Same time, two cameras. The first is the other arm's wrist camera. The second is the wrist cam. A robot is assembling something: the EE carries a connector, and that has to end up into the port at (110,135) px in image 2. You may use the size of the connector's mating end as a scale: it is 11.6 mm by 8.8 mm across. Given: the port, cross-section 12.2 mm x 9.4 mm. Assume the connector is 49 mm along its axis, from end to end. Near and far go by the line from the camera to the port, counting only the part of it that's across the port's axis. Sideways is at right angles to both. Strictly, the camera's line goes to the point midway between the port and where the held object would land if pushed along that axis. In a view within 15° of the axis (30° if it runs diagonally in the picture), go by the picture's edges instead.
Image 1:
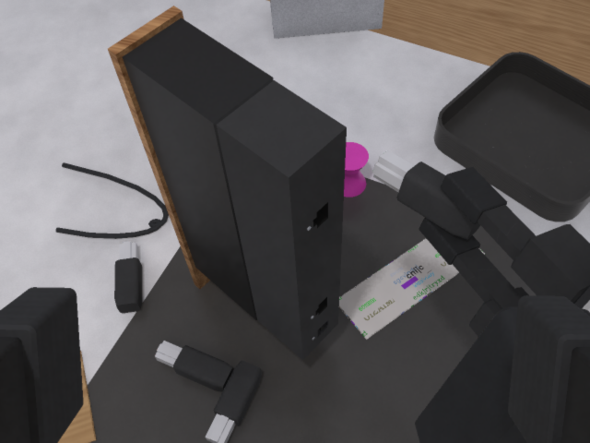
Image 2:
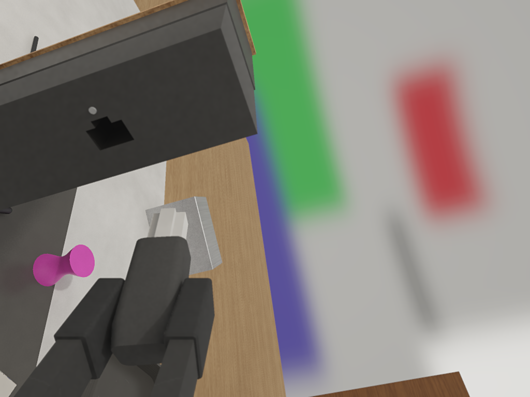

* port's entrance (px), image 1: (322, 215)
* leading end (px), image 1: (380, 163)
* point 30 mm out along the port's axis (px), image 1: (378, 256)
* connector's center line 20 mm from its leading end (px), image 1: (418, 186)
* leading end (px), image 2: (171, 218)
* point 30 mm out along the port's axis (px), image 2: (69, 197)
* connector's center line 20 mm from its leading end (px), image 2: (162, 261)
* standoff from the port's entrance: 2 mm
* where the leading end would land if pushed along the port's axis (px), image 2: (171, 215)
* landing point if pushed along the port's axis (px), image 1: (377, 161)
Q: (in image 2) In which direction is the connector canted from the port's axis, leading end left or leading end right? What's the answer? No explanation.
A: left
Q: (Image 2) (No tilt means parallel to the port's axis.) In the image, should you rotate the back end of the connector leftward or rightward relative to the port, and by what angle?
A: Leftward, 2°
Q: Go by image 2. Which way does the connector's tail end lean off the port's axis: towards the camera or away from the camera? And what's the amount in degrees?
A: 1 deg away
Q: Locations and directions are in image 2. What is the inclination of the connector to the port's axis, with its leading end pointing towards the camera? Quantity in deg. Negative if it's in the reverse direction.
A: 1
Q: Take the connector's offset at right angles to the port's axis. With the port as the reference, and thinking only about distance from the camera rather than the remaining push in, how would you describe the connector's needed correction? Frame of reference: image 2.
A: Closer to the camera
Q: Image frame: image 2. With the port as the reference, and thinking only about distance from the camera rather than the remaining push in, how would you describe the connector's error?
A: Further from the camera than the target
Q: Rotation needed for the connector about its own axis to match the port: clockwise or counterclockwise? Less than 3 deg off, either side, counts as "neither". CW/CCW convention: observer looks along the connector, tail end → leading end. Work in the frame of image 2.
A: counterclockwise
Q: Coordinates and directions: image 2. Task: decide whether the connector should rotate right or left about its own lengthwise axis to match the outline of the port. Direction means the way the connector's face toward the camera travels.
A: left
